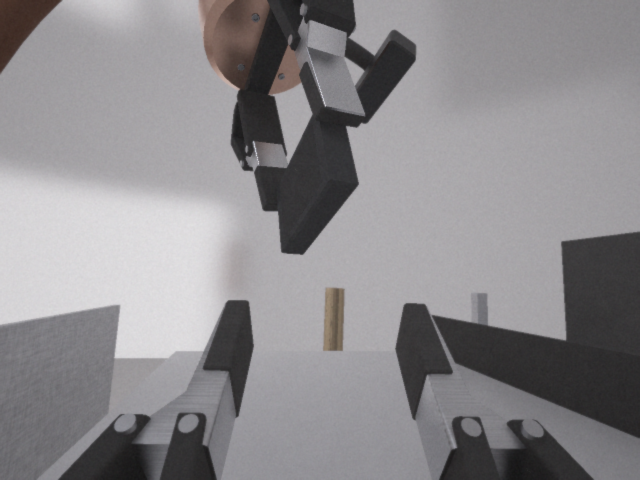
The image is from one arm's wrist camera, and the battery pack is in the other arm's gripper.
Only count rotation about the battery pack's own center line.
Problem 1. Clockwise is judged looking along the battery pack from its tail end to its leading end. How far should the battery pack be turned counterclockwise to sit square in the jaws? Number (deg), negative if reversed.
3
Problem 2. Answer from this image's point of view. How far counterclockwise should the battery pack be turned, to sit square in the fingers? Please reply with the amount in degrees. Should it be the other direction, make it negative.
-3
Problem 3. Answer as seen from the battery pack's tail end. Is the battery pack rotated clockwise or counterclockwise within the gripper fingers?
clockwise
